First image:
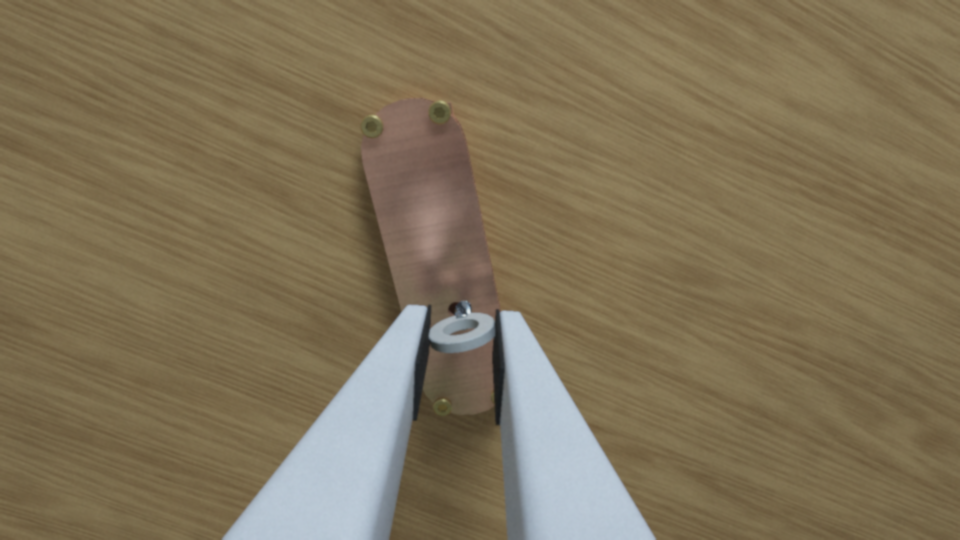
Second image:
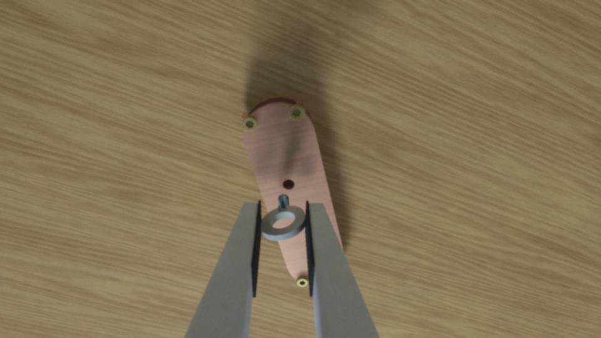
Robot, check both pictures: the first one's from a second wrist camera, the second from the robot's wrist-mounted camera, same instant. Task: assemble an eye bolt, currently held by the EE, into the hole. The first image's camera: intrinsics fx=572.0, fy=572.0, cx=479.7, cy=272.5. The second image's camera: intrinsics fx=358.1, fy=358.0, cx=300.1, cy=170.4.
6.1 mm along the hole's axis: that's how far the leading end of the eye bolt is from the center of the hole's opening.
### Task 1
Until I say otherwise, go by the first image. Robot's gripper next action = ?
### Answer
Move the eye bolt 2.2 mm left and 3.4 mm farther from the camera. Then slide it straight in.
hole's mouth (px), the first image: (456, 309)
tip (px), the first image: (463, 307)
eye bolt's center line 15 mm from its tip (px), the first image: (462, 327)
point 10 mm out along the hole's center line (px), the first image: (455, 322)
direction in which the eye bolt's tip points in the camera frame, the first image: [0.00, -0.32, 0.95]
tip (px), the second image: (283, 198)
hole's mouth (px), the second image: (288, 184)
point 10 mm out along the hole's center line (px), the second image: (288, 196)
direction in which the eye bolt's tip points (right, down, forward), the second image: [-0.04, -0.49, 0.87]
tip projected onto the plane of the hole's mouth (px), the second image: (283, 190)
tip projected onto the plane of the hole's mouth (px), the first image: (464, 300)

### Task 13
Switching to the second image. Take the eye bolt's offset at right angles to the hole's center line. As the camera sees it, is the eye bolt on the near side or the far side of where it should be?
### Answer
the far side

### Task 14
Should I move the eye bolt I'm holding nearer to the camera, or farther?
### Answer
I should move it nearer.
